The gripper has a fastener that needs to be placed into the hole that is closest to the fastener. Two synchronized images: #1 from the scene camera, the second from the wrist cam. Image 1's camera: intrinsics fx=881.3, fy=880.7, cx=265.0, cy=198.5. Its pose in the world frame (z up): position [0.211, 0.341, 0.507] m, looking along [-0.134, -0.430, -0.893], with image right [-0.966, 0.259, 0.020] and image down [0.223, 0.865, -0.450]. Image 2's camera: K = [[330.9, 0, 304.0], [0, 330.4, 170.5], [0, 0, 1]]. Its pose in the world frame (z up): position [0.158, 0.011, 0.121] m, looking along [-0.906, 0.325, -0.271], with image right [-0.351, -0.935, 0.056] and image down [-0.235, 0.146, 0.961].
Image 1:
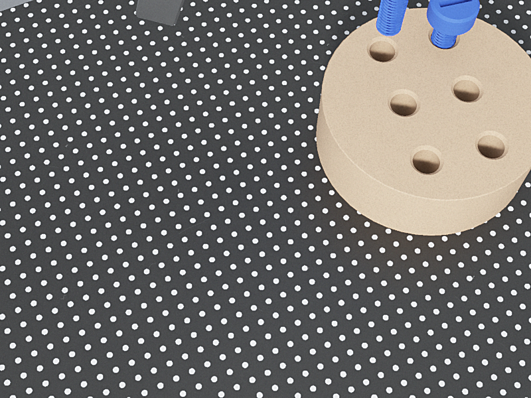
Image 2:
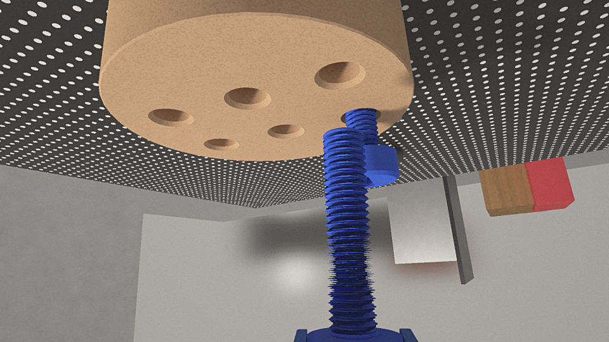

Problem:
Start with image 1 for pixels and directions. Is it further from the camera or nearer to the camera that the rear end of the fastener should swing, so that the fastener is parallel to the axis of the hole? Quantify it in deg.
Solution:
further, 2°

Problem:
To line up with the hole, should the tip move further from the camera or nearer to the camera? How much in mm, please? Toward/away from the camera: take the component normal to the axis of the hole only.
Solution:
further, 0.9 mm

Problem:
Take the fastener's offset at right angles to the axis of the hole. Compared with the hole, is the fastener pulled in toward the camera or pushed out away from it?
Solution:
Pulled in
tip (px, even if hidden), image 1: (388, 26)
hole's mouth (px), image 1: (382, 49)
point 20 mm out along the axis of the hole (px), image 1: (387, 29)
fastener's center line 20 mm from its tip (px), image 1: (393, 6)
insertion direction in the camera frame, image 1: [-0.02, 0.45, 0.89]
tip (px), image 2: (343, 134)
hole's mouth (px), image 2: (339, 76)
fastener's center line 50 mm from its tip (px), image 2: (350, 272)
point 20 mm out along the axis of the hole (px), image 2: (344, 122)
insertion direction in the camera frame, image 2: [-0.06, -0.96, 0.27]
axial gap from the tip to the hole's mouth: 24.8 mm
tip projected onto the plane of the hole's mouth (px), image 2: (337, 77)
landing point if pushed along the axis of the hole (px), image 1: (382, 50)
